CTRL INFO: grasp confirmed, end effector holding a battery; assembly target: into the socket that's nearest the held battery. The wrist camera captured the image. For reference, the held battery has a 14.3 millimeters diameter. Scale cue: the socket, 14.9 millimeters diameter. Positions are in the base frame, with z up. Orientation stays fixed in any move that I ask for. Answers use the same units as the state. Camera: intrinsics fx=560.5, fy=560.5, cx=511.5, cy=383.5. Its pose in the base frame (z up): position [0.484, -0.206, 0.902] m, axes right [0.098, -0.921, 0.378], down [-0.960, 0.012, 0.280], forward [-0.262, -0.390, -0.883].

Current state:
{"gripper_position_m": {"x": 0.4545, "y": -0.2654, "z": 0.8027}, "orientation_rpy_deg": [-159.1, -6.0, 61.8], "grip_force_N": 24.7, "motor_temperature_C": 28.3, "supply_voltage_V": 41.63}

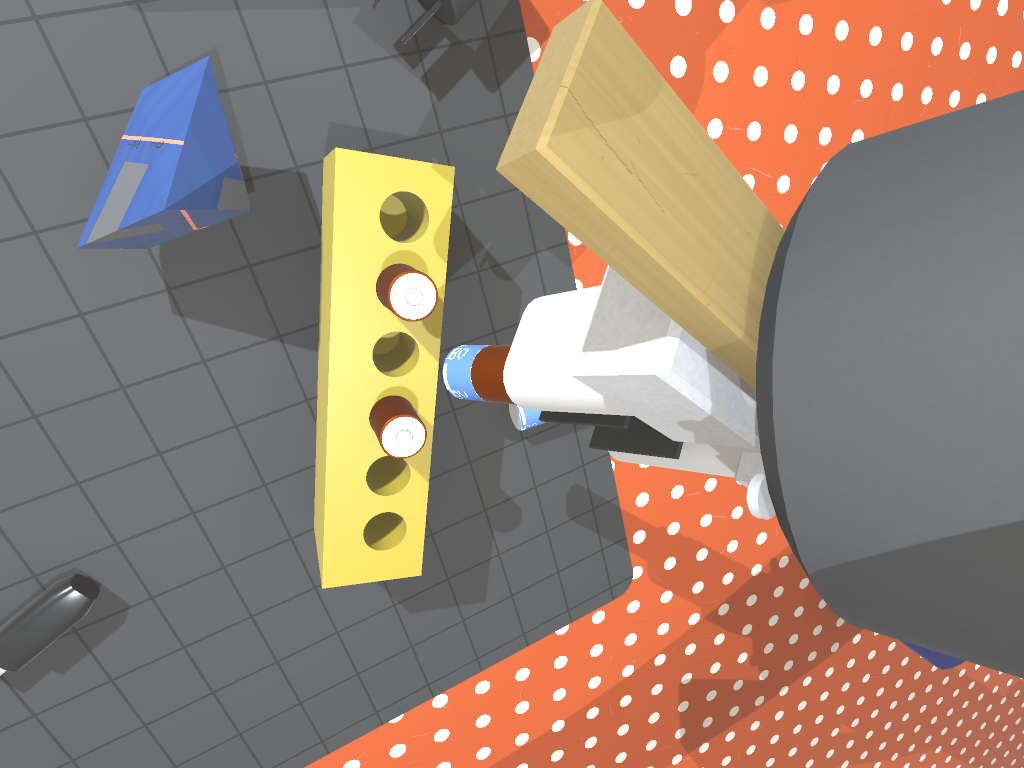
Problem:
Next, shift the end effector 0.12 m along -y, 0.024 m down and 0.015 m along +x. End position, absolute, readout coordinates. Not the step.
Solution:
{"x": 0.4695, "y": -0.3854, "z": 0.7787}
